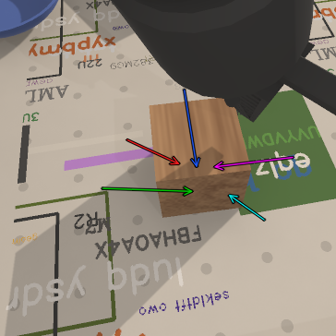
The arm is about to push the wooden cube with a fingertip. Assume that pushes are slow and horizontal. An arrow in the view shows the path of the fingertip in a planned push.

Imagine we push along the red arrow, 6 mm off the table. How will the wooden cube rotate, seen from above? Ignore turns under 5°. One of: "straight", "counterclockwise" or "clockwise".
clockwise
